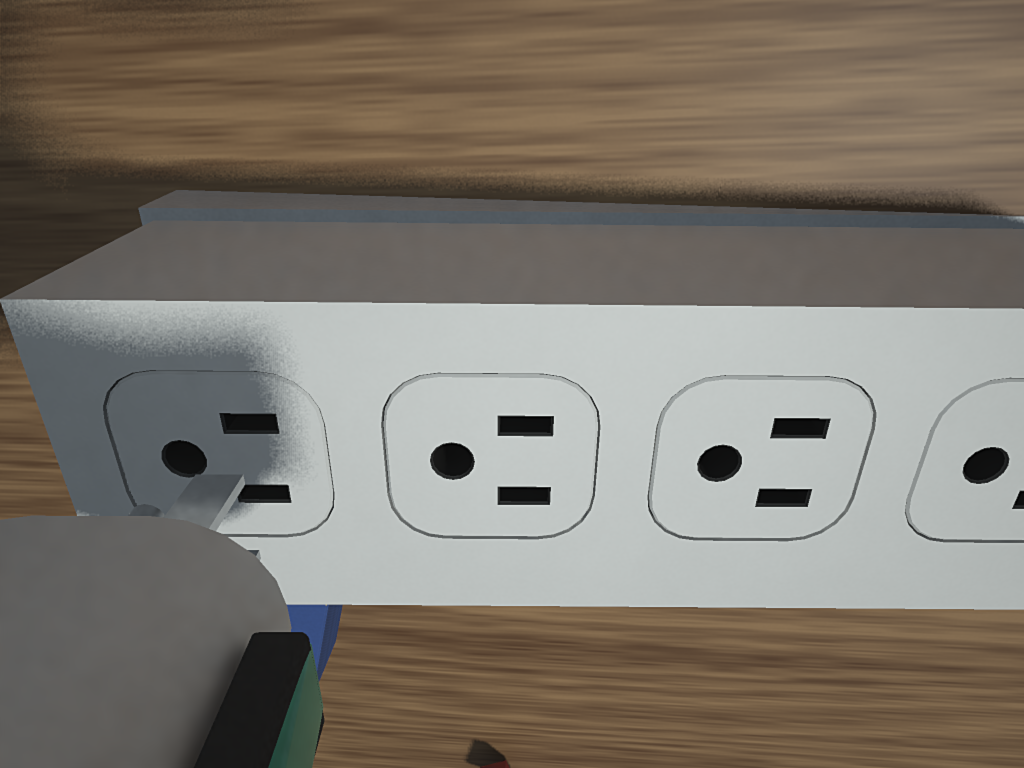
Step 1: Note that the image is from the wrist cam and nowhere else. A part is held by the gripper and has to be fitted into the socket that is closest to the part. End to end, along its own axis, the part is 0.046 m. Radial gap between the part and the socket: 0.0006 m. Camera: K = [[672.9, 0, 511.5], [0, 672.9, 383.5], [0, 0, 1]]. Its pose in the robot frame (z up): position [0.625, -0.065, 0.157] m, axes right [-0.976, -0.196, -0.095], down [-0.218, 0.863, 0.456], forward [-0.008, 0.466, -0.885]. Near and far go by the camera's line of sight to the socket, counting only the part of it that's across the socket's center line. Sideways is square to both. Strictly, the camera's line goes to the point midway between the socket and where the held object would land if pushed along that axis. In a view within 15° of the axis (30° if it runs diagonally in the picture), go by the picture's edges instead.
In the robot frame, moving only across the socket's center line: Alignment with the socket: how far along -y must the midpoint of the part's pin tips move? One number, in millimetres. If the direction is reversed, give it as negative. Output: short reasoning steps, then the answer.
Move right ≈ -1.0 mm, along [-0.90, 0.44, -0.08]
Move to the far side ≈ -1.2 mm, along [0.43, 0.90, 0.06]
y: -1.0 × 0.44 + -1.2 × 0.9 = -1.5 mm
Answer: +1.5
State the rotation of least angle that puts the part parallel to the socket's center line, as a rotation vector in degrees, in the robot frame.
[-1, 0, 0]
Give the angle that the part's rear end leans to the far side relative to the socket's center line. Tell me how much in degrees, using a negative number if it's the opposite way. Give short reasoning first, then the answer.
If it were straight, the part would be seen about 45° from end-on
It's seen about 44° from end-on
Its rear end leans 45 - 44 = 1° to the near side, so its tip points to the far side
Answer: -1
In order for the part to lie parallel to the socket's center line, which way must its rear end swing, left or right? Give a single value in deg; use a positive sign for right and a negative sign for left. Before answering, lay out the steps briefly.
Tip at (193, 516)
30 mm back along its center line: (62, 706)
If it were straight, that would be at (64, 710)
The difference has a component of 3.7 px left
At about 10.86 px/mm, that's 3.7 / 10.86 = 0.3 mm
Its rear end leans asin(0.3 / 30) = 1° that way, so its tip points right
Answer: +1
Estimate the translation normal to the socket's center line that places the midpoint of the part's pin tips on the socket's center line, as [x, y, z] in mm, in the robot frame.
[0.4, -1.5, 0.0]
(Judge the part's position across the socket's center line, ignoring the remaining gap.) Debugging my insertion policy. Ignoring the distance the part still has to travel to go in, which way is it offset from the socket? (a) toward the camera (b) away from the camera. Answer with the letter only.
b
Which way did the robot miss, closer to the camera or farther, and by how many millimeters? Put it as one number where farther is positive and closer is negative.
+1.2 mm
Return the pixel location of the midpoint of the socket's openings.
(223, 459)
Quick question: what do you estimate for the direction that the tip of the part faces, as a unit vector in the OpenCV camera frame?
[0.00, -0.44, 0.90]
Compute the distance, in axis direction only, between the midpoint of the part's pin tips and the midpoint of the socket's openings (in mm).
11.7
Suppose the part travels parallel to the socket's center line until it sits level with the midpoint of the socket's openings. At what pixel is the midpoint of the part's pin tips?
(225, 467)
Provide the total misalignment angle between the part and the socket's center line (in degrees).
1
